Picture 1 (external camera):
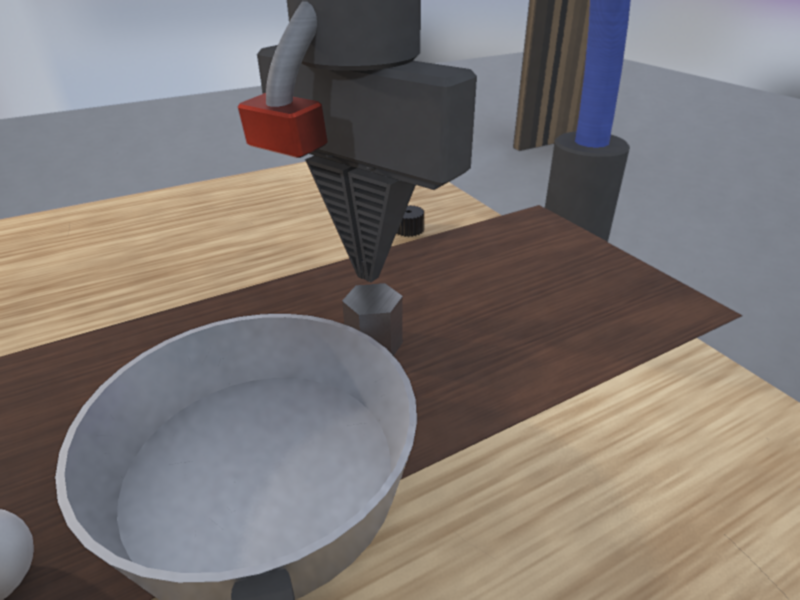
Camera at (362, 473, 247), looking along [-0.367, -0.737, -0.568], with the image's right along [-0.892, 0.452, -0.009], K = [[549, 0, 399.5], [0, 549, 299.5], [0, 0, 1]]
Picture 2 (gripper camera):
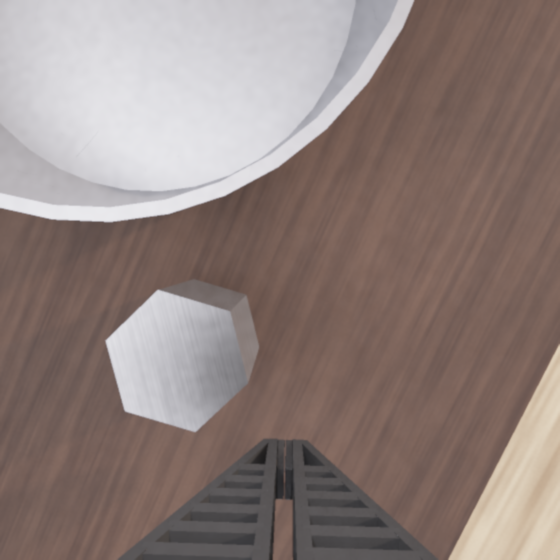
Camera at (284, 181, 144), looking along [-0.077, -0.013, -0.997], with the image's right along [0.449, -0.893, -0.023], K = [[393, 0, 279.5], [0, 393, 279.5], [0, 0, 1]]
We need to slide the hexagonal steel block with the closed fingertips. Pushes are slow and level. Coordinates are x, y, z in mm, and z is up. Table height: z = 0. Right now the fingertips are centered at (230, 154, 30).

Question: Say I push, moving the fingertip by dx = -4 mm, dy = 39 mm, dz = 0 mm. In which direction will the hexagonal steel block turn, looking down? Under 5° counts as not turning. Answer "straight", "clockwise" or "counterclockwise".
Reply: clockwise

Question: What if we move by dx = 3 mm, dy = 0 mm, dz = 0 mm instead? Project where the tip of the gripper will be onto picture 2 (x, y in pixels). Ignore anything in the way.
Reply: (289, 445)
